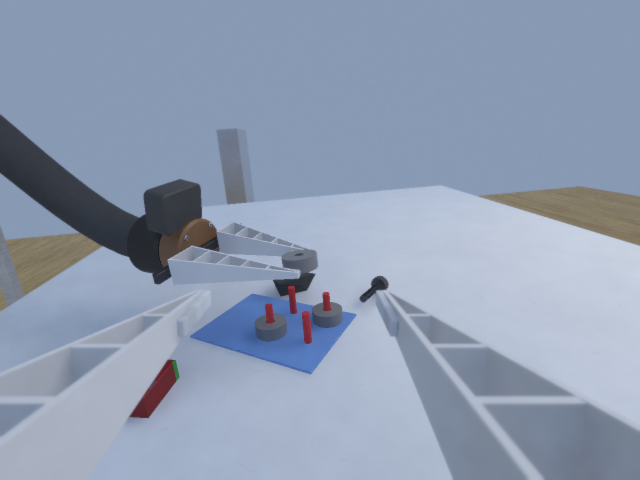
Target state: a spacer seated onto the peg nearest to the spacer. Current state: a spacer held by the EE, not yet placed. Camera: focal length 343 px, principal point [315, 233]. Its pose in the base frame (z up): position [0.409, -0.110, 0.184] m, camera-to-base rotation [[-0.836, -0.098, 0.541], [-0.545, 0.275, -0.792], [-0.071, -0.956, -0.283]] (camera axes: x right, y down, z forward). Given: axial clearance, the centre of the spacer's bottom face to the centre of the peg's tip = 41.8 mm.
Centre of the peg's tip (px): [305, 312]
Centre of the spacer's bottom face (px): [300, 267]
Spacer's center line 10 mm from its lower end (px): [299, 256]
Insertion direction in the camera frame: [0.07, 0.96, 0.28]
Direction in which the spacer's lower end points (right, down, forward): [0.13, 0.96, 0.23]
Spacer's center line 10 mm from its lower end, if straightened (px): [299, 257]
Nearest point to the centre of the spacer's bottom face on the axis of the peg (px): [301, 269]
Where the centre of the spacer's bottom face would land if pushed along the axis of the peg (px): [304, 311]
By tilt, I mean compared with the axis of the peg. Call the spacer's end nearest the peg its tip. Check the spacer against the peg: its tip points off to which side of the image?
Right
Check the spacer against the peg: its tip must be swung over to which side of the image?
Left
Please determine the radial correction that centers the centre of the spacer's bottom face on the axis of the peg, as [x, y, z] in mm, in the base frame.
[-2.3, 1.9, 0.0]
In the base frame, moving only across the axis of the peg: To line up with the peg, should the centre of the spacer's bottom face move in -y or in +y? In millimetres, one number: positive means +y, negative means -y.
2
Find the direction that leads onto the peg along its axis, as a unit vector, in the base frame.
[0.00, 0.00, -1.00]
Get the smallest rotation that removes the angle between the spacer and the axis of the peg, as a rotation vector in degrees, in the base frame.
[-1, -5, 0]
